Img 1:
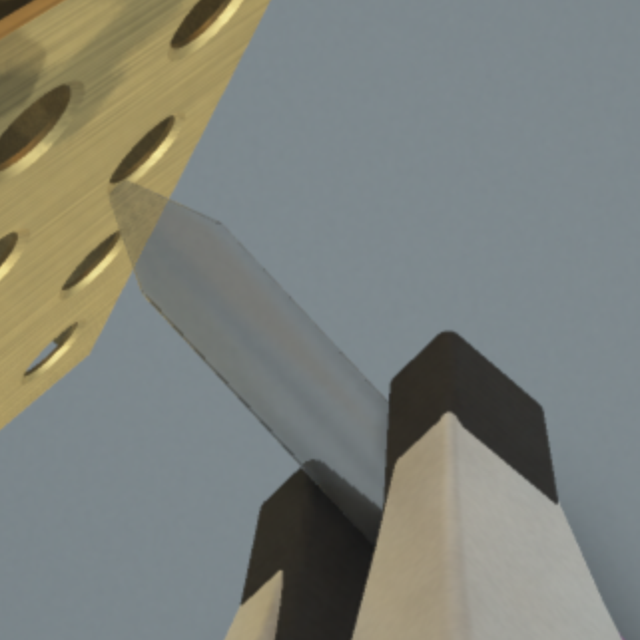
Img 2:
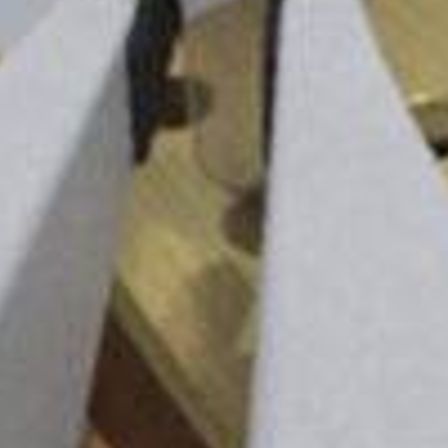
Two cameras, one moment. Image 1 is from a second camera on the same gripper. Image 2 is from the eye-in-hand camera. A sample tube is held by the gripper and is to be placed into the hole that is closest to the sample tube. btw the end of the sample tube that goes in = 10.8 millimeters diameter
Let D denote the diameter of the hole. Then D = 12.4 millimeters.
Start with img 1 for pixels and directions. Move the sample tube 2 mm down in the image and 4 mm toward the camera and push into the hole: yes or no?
No. That move goes the wrong way. Swing the sample tube's tail end 4.5° up in the image and 2.2° away from the camera, pivoting on its tip. Move the sample tube 2 mm down in the image and 4 mm away from the camera. Then guide it straight in.
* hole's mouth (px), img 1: (33, 134)
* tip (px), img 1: (118, 189)
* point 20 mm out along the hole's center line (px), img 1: (173, 263)
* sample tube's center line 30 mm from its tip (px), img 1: (318, 405)
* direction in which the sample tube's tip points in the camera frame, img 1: [-0.68, -0.73, 0.08]
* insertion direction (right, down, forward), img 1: [-0.74, -0.68, 0.03]
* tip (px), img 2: (239, 190)
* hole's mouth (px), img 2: (270, 217)
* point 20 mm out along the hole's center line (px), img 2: (257, 137)
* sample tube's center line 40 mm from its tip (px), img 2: (224, 7)
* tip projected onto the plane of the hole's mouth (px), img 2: (247, 234)
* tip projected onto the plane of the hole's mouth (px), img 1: (36, 113)
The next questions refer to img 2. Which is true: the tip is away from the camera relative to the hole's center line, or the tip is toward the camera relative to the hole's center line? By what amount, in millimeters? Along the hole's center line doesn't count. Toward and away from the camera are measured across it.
toward, 3 mm
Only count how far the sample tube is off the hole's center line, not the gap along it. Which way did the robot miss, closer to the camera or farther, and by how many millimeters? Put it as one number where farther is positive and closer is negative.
-3 mm
